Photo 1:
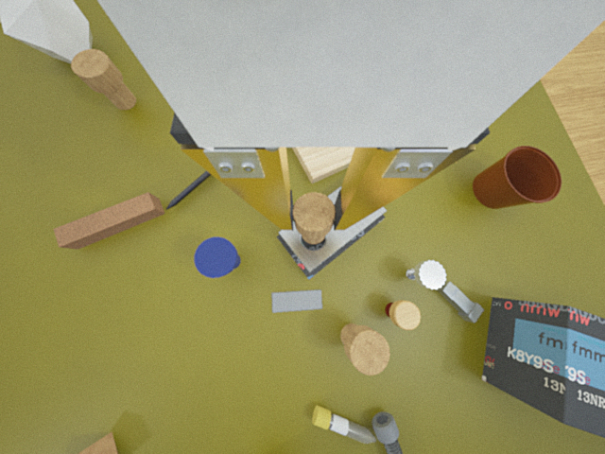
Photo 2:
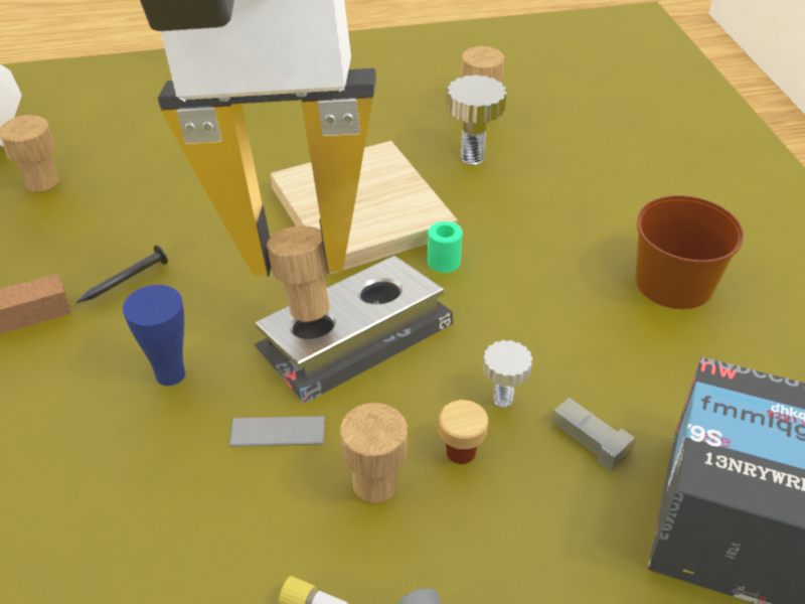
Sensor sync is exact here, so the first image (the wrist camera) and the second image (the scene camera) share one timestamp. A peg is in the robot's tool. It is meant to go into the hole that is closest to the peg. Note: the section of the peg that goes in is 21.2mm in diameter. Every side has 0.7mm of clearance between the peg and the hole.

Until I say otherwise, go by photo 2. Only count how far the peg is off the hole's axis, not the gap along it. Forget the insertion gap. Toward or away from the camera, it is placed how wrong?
Too far away from the camera
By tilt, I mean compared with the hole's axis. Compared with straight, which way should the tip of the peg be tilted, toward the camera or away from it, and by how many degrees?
Away from the camera, 2.5°
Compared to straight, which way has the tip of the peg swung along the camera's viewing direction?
Toward the camera
